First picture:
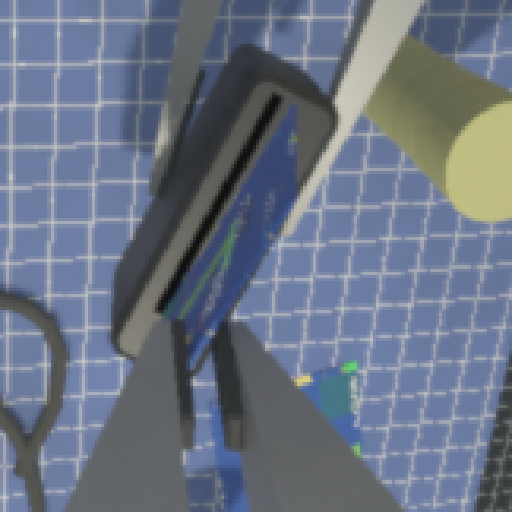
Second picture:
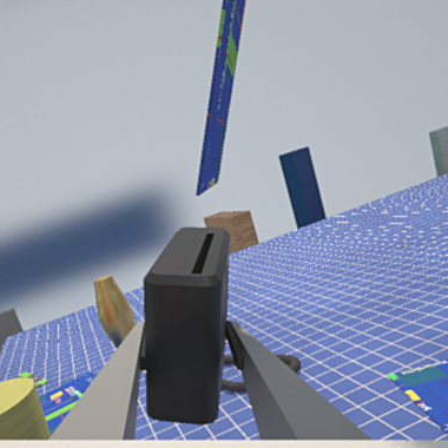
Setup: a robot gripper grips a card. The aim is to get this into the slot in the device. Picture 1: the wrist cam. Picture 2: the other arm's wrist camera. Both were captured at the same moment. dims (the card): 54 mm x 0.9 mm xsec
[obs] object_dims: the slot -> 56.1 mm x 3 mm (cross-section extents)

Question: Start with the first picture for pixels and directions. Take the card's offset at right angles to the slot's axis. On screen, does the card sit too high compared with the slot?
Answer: Yes
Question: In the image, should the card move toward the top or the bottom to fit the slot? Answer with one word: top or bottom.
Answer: bottom
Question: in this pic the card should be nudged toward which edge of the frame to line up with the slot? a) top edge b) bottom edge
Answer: b
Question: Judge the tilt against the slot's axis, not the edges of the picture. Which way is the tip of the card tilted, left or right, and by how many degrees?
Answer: Right, 7 degrees
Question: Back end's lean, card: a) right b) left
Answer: b
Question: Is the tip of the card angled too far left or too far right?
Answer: Too far right
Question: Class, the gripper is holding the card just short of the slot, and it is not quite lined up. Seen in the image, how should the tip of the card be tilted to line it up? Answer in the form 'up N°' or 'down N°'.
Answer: up 2°
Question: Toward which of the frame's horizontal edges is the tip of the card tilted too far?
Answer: Toward the bottom edge
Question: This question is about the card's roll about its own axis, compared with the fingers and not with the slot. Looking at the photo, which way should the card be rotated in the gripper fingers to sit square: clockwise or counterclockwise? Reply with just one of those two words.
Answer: counterclockwise
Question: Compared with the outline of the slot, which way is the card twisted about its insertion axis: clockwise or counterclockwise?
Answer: It's twisted clockwise.
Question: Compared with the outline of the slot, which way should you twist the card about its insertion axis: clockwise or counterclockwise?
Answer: Twist it counterclockwise.
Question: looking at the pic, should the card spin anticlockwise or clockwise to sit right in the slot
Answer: anticlockwise
